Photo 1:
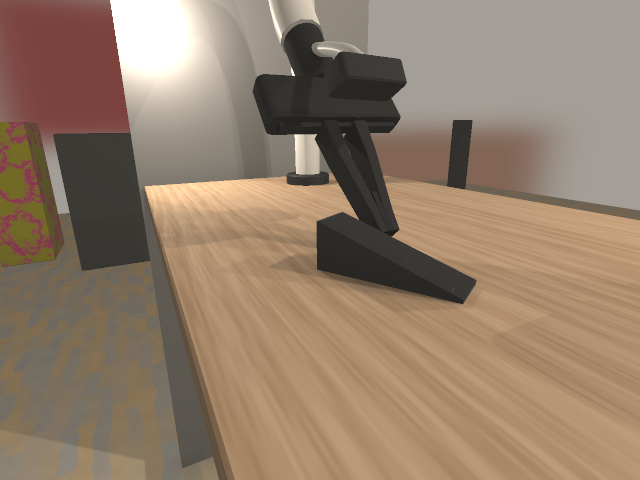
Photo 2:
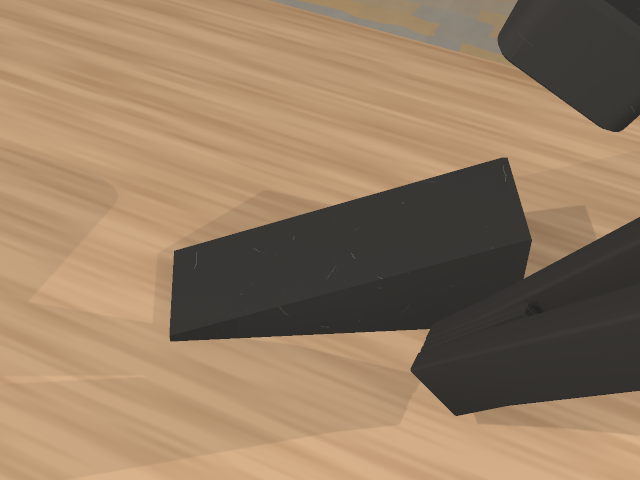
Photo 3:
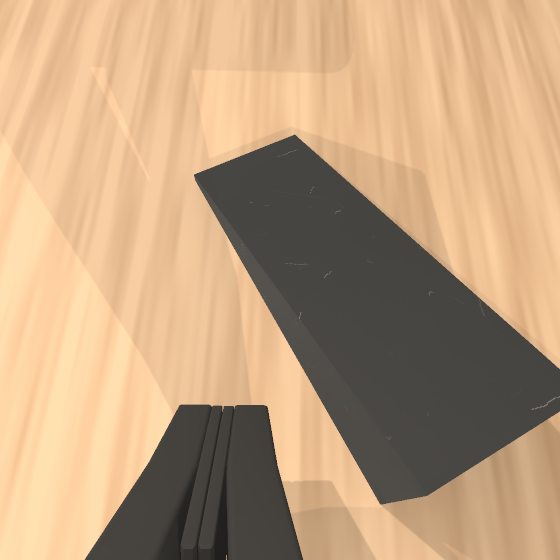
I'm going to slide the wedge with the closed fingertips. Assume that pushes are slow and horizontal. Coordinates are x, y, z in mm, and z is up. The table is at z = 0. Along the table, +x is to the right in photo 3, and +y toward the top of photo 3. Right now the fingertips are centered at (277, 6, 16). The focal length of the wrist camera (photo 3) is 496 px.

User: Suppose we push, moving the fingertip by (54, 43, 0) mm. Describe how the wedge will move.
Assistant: It slides, and turns counterclockwise by about 30° (seen from above).

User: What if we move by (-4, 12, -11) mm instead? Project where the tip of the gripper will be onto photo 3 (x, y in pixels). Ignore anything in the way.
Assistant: (214, 403)

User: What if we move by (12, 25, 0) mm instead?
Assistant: (276, 343)
